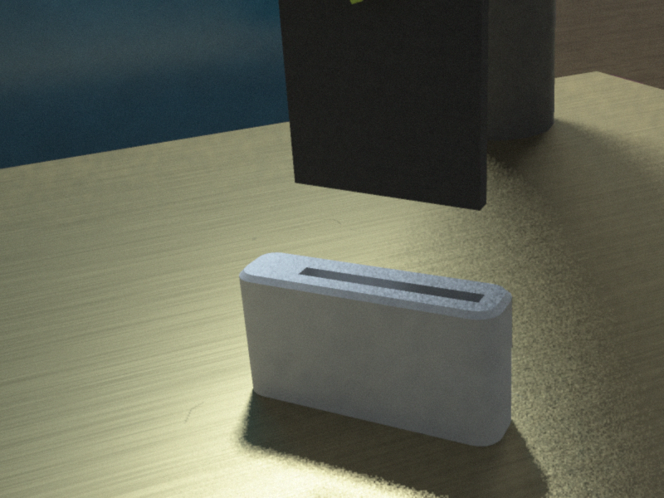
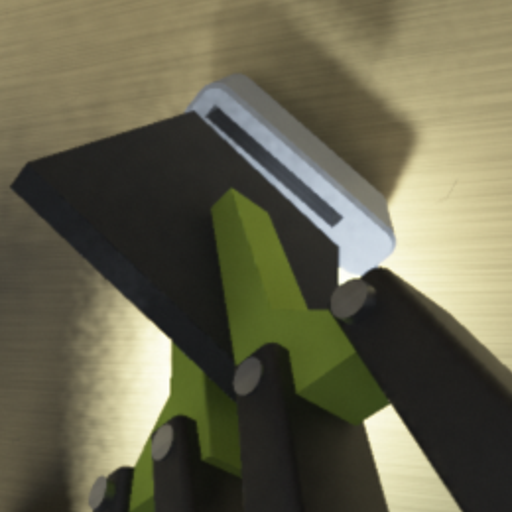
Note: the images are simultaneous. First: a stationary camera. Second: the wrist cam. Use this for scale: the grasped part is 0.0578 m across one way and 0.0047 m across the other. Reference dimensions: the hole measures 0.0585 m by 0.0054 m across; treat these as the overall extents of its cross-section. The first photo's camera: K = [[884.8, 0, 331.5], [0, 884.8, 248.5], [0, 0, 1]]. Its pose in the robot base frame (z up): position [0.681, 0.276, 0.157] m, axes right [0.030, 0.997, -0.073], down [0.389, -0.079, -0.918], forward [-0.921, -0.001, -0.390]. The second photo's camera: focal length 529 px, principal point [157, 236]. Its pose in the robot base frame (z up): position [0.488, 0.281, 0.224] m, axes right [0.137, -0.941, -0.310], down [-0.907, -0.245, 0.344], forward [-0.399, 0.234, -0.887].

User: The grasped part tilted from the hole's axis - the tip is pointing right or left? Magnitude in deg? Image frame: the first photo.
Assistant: 1 degree left

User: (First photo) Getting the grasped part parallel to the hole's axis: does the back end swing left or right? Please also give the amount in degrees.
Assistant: 1 degree left

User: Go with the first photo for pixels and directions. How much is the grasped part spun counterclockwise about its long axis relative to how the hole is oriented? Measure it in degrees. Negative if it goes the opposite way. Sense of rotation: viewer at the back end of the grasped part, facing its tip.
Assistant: -1

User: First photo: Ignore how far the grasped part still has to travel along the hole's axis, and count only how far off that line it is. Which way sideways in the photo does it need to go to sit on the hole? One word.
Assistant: left

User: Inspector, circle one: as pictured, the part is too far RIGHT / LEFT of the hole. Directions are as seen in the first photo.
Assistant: Right

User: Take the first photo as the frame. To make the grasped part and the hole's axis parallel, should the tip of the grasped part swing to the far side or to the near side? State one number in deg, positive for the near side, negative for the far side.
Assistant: 3

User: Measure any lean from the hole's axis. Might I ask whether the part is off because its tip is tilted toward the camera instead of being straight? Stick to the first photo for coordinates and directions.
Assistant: No

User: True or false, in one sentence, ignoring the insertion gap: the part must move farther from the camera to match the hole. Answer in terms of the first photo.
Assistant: True, it must move farther from the camera.
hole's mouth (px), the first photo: [387, 283]
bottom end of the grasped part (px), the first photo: [386, 193]
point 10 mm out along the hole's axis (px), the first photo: [385, 253]
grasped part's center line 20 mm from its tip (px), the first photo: [383, 125]
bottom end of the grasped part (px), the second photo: [260, 183]
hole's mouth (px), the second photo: [273, 166]
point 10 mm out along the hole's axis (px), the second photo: [270, 173]
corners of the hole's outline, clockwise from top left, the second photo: [214, 104], [344, 217], [332, 228], [204, 116]
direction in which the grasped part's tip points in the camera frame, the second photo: [0.31, -0.29, 0.91]
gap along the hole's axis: 29.0 mm
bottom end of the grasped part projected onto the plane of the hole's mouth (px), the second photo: [272, 161]
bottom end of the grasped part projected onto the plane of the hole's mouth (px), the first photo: [391, 285]
